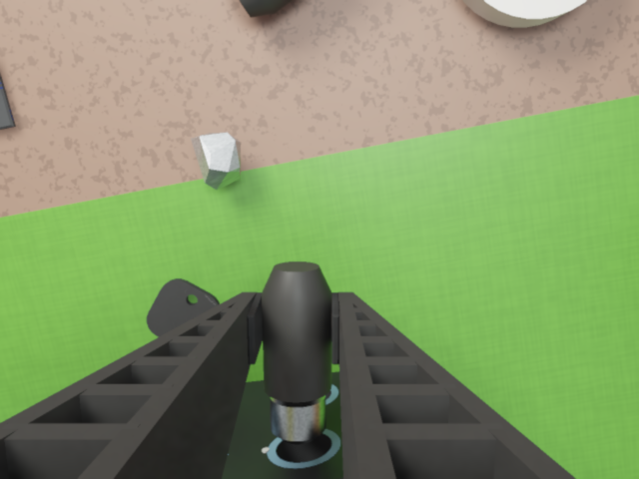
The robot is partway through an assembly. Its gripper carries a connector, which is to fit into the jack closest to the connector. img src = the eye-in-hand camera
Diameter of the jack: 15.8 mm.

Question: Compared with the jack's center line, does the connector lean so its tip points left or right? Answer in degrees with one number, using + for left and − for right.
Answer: +7
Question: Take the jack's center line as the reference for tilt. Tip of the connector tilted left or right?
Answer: Left
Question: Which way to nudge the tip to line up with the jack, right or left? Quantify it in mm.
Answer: 1.0 mm right
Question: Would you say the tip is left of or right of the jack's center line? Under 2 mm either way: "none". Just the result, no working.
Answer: none
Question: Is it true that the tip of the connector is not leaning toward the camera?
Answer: Yes
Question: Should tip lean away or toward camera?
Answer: toward
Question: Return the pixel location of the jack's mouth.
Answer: (303, 446)
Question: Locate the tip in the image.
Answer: (298, 433)
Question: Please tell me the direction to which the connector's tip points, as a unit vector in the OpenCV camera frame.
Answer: [0.00, 0.98, 0.19]
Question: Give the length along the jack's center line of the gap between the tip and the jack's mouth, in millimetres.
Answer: 4.3
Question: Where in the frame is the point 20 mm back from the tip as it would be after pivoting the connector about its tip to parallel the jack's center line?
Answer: (288, 365)
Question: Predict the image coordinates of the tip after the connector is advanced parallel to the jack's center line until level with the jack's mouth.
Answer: (300, 448)
